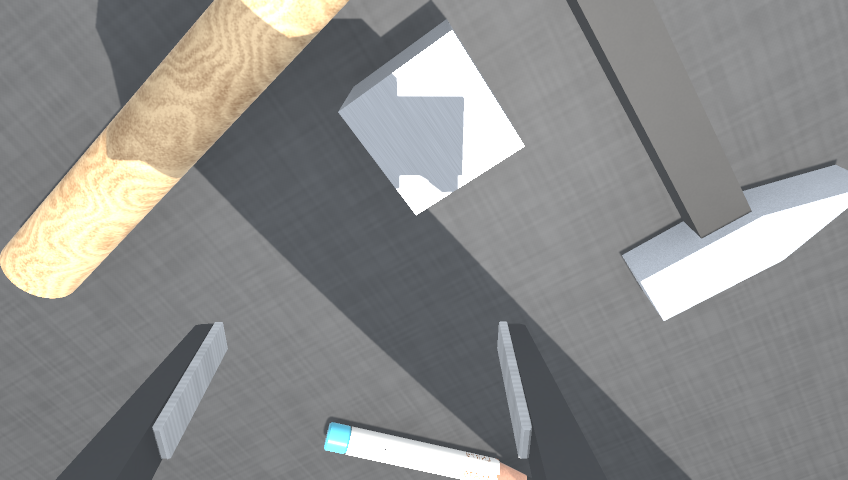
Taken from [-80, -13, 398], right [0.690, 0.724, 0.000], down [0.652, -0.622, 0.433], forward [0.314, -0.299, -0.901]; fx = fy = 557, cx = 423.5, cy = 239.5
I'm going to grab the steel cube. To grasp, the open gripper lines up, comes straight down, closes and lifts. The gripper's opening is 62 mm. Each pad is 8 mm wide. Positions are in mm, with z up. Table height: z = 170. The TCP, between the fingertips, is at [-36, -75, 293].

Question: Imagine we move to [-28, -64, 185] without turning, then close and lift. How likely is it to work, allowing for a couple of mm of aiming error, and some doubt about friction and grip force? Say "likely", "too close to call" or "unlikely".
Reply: unlikely

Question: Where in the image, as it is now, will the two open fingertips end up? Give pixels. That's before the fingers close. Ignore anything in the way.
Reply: [345, 173] and [499, 173]
